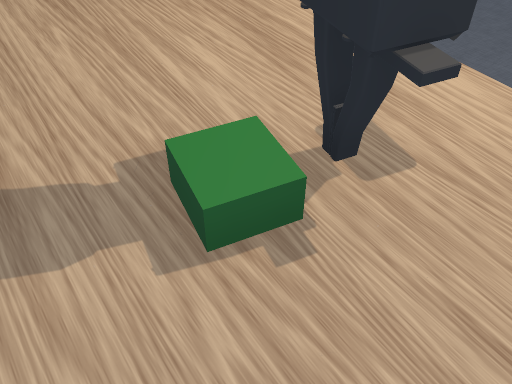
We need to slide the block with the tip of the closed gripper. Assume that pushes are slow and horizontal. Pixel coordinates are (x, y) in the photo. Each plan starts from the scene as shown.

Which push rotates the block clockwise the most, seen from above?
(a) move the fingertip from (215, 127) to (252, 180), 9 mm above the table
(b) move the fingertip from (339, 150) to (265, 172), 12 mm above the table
(a)

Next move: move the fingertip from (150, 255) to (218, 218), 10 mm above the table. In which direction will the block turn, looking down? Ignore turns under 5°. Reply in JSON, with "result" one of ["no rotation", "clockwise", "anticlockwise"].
{"result": "anticlockwise"}

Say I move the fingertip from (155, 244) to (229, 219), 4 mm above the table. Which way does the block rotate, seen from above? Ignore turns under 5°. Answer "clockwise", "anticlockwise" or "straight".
anticlockwise

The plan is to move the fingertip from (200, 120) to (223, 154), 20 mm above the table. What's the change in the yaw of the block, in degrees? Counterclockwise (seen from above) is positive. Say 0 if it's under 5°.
0

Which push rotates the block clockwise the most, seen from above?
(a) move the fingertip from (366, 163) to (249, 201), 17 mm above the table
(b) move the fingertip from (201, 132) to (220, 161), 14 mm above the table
(a)

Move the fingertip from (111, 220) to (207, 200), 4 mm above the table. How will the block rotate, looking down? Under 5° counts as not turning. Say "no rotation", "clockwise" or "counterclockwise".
no rotation

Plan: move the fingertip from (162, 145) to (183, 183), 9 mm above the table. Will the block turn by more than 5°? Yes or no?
Yes

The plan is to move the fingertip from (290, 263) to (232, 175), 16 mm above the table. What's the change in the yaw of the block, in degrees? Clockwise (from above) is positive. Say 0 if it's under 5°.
0

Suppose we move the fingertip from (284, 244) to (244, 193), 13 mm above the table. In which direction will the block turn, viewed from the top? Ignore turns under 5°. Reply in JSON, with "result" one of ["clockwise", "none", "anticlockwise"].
{"result": "none"}

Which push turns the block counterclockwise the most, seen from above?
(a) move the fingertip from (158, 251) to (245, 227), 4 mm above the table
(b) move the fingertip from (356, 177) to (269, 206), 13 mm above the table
(a)
